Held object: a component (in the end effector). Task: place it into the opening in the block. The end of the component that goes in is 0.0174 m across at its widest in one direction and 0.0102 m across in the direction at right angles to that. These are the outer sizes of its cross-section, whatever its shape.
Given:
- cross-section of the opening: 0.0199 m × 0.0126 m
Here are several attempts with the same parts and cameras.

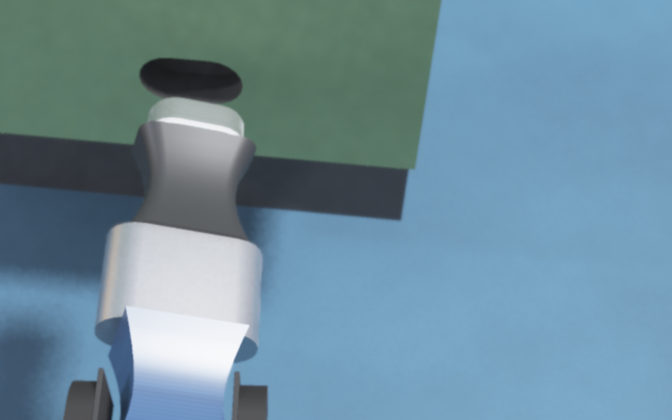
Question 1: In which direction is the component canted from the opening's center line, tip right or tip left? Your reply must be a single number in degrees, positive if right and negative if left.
-5
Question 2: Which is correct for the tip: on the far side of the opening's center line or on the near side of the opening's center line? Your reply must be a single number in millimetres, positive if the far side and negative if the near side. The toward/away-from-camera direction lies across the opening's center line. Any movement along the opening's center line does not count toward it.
-4.1
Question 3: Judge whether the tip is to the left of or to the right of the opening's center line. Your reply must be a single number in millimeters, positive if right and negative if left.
2.4
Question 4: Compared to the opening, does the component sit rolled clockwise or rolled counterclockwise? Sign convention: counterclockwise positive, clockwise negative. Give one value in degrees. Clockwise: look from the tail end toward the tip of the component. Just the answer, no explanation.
-15
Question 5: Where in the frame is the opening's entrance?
(190, 81)

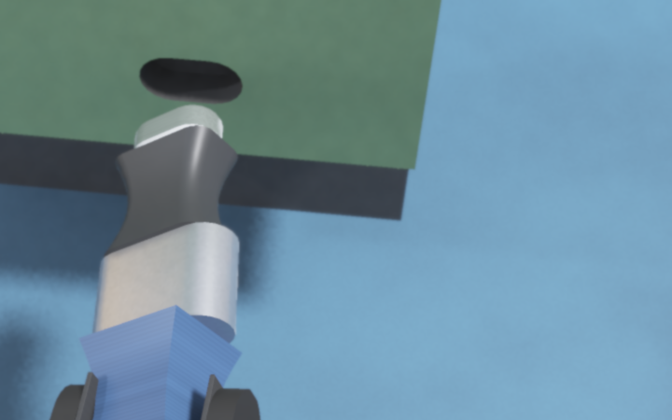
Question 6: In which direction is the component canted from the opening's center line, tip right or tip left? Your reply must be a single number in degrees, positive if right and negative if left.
-5
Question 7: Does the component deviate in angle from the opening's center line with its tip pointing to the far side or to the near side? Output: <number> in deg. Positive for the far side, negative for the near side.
3
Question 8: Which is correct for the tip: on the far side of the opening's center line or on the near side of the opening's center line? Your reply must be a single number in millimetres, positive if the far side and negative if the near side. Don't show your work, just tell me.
-0.4
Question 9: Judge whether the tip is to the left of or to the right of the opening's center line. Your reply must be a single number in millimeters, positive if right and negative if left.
-0.4
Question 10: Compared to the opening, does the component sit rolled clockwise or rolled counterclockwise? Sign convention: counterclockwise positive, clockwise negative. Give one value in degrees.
33
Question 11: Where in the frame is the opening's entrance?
(190, 81)

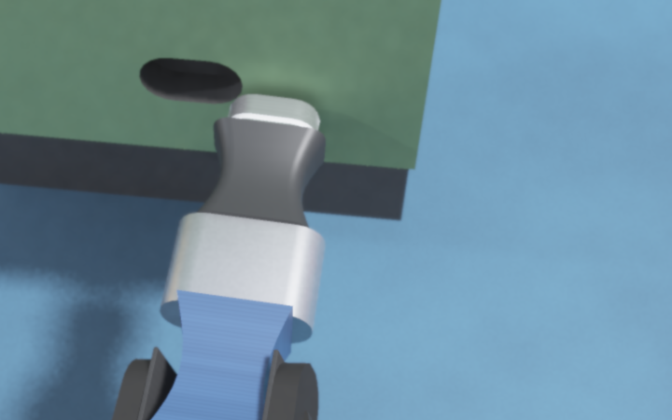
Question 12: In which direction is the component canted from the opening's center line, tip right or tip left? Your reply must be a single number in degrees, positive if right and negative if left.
2
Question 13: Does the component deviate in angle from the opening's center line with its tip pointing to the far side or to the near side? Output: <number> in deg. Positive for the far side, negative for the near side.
-2
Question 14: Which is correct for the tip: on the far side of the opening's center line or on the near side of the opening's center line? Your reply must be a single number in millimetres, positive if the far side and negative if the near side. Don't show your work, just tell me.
2.6
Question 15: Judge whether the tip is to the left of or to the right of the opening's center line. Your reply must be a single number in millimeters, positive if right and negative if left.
16.8
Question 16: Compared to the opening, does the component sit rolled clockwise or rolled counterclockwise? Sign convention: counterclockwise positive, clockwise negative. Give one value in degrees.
-1
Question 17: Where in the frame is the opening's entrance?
(190, 81)

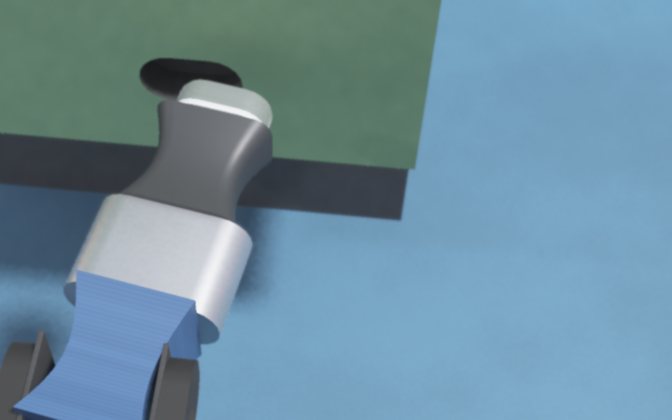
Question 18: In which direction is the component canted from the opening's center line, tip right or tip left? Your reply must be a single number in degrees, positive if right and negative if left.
10
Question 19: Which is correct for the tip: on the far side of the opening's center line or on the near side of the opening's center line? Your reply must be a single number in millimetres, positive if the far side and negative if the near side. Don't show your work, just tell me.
-7.8
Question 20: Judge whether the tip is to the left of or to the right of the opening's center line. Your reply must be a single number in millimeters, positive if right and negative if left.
7.4
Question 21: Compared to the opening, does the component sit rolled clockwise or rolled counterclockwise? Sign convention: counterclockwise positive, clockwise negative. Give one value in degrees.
0
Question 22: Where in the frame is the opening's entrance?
(190, 81)
